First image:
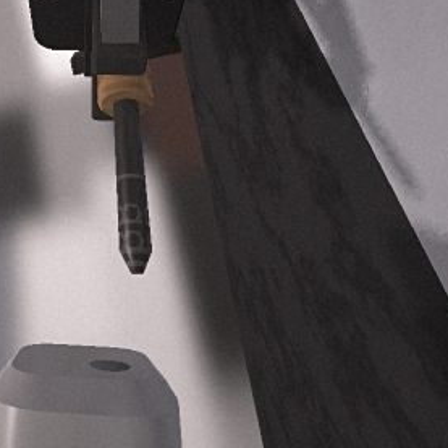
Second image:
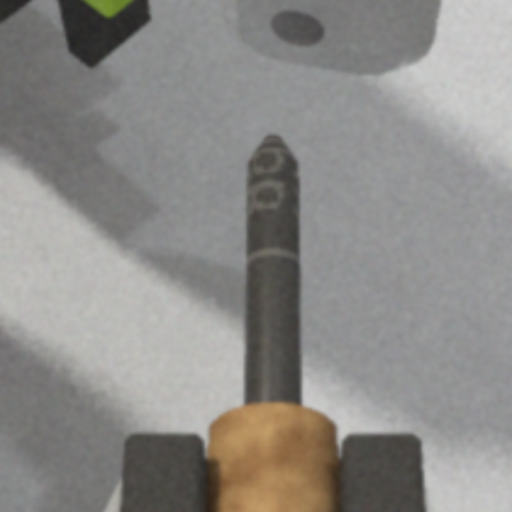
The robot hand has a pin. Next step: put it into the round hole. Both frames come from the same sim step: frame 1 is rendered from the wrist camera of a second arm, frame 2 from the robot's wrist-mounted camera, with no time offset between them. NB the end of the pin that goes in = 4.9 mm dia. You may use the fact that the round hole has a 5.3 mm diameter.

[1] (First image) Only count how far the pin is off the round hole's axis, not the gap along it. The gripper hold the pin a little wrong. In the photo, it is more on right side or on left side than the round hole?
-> Right side
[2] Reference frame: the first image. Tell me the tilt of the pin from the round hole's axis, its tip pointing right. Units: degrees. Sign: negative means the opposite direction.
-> 1.2
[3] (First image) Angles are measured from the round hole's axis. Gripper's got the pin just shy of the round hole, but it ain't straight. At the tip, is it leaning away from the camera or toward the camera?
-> Toward
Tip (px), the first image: (137, 273)
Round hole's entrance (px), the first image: (109, 365)
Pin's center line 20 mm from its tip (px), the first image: (128, 144)
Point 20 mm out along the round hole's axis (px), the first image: (107, 201)
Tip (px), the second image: (273, 139)
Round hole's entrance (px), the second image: (297, 28)
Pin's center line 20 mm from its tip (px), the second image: (273, 333)
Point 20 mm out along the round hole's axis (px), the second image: (250, 202)
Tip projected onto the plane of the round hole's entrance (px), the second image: (295, 54)
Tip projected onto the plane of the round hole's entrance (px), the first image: (141, 367)
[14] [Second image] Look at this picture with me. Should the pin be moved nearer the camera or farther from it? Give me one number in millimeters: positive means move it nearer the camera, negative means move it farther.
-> +4.1 mm
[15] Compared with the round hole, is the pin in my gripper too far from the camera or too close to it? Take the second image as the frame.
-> It's too far from the camera.
